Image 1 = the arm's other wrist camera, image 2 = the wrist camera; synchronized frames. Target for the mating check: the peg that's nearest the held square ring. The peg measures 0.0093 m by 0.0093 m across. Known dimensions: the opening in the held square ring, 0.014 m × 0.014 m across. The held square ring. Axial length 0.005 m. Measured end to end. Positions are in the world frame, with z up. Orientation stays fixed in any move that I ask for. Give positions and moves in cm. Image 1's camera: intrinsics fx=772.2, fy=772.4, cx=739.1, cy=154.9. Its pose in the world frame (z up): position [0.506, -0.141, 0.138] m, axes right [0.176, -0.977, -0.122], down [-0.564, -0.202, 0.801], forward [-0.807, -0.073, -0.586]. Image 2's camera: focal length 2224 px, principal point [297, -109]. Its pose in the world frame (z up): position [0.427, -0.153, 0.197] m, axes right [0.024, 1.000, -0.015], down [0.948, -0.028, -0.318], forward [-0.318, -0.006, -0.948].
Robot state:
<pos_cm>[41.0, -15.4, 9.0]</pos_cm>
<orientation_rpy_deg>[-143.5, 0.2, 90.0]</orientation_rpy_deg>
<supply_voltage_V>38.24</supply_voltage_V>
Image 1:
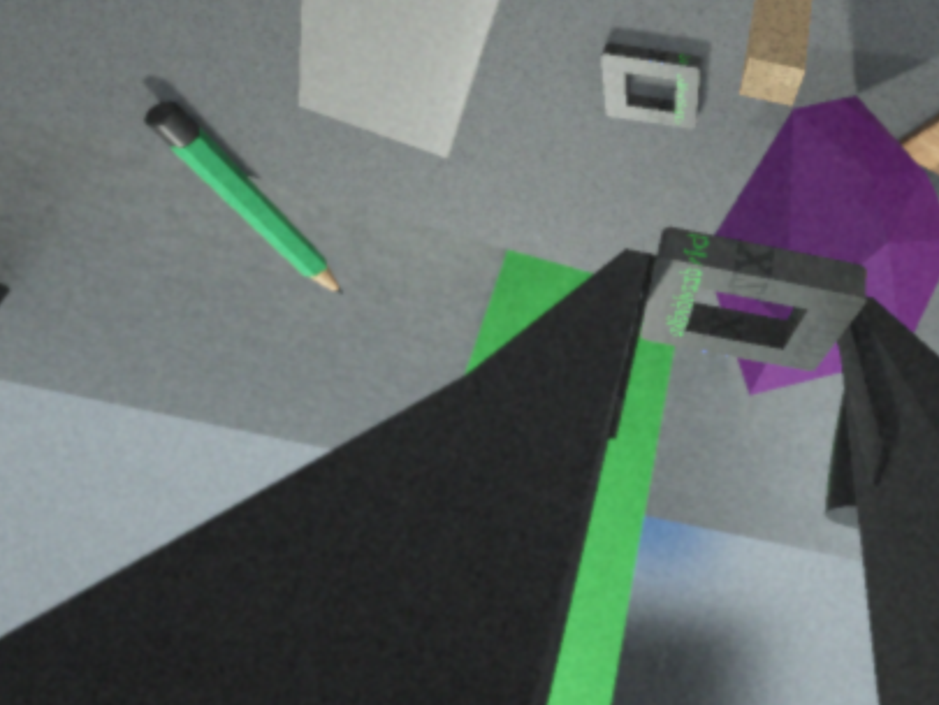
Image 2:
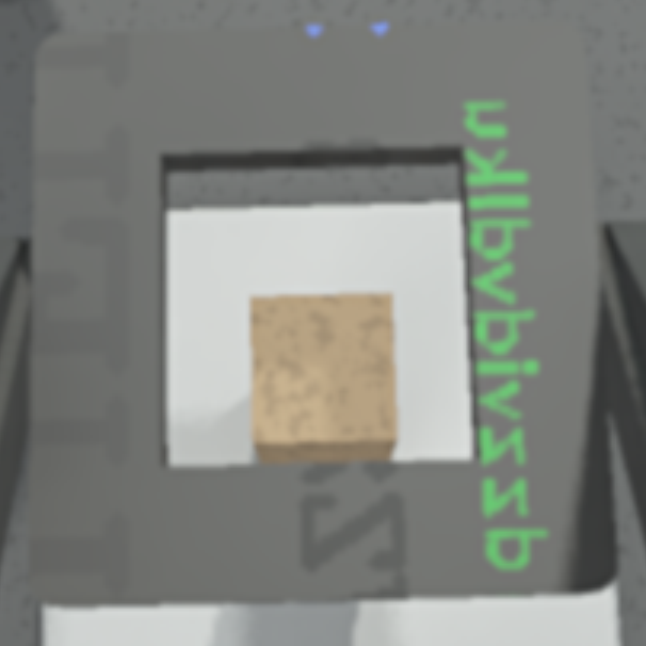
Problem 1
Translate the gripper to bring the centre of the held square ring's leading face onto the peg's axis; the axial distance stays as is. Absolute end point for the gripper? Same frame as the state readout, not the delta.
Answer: [40.8, -15.4, 9.0]
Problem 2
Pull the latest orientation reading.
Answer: [-143.5, 0.2, 90.0]
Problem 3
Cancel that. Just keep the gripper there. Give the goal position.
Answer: [41.0, -15.4, 9.0]
